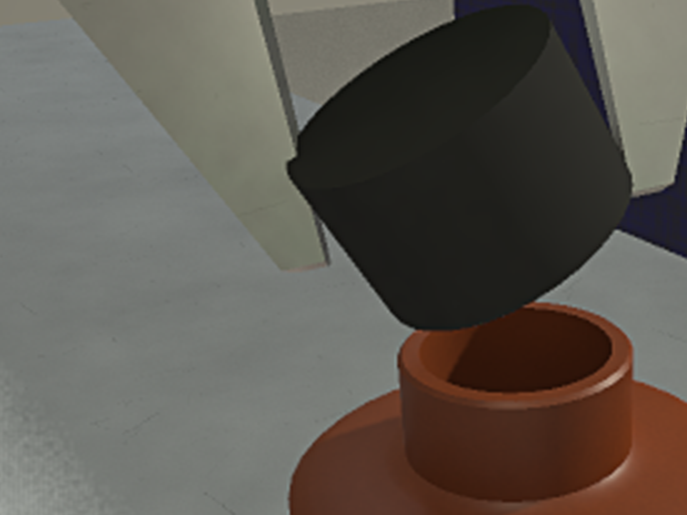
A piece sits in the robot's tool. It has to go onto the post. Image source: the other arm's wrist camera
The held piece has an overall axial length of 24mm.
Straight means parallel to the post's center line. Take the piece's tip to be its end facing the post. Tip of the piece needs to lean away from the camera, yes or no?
No

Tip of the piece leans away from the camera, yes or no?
Yes

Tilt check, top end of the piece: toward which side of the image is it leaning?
Left
